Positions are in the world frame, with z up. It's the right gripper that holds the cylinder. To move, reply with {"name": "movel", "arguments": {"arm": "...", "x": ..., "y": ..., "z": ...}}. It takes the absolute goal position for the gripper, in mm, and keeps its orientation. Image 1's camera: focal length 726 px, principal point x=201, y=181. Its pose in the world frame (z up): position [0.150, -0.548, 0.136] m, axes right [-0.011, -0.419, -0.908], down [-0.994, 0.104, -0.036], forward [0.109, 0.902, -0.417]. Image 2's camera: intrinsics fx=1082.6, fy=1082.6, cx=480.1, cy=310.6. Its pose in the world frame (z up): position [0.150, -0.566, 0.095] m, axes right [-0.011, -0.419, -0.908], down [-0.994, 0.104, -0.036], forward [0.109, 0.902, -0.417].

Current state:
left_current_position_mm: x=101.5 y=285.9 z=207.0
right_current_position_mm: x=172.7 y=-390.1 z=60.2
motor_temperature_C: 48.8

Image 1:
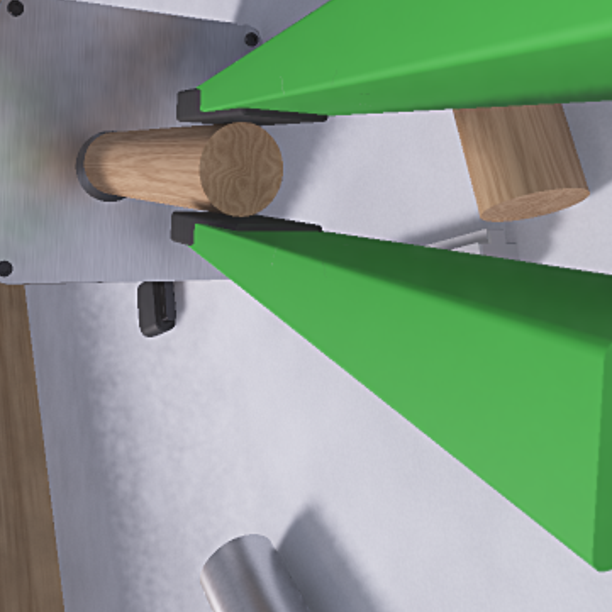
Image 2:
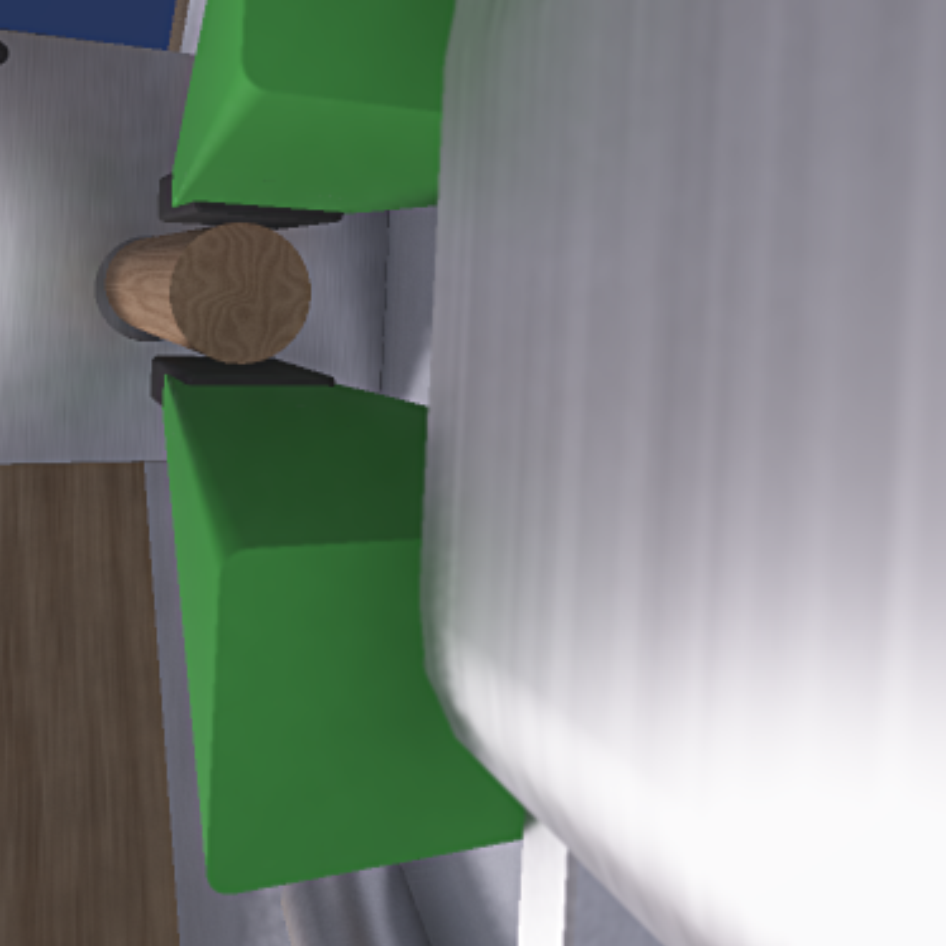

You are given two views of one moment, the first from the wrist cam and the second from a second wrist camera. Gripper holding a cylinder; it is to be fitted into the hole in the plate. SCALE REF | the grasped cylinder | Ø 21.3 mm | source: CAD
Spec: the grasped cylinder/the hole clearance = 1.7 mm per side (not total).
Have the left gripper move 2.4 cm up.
{"name": "movel", "arguments": {"arm": "left", "x": 101.5, "y": 285.9, "z": 231.0}}
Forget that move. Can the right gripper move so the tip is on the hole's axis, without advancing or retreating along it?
{"name": "movel", "arguments": {"arm": "right", "x": 171.5, "y": -389.9, "z": 60.4}}
